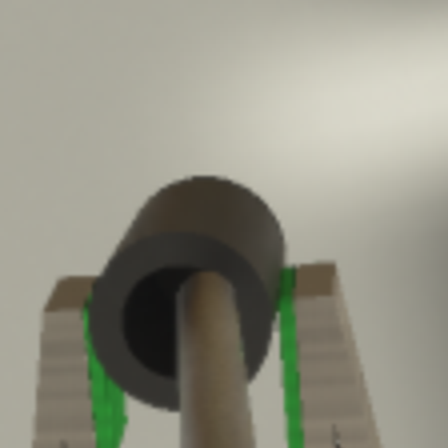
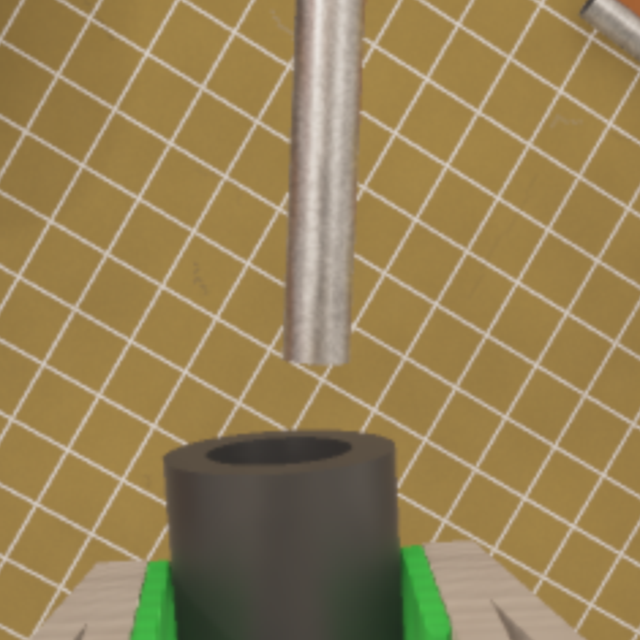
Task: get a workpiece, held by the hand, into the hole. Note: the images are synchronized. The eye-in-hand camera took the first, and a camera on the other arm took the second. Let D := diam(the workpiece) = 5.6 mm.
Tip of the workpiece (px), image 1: (206, 299)
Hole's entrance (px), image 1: (180, 322)
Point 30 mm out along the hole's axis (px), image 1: (148, 404)
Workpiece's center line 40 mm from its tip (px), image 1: (214, 409)
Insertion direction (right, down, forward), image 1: [0.06, -0.24, 0.97]
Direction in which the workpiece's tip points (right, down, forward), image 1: [-0.03, -0.23, 0.97]
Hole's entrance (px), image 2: (278, 450)
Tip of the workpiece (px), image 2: (315, 360)
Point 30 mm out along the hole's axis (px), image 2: (255, 74)
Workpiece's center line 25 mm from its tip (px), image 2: (328, 53)
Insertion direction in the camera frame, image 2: [0.06, 0.98, 0.17]
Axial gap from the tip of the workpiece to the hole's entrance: 6.8 mm
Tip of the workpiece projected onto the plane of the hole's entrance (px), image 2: (320, 439)
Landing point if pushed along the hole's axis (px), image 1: (211, 284)
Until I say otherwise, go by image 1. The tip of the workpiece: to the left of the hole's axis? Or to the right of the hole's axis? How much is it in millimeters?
Right, 3.3 mm
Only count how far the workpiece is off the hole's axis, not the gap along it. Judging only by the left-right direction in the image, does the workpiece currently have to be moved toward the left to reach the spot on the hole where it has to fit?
Yes
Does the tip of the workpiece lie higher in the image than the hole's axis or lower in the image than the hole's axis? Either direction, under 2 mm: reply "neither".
Higher
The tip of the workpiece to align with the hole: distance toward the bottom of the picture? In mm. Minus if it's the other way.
4.0
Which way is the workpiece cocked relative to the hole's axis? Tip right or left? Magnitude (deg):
Left, 5 degrees
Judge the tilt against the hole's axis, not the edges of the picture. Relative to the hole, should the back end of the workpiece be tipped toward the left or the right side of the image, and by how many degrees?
Toward the left side, 5 degrees
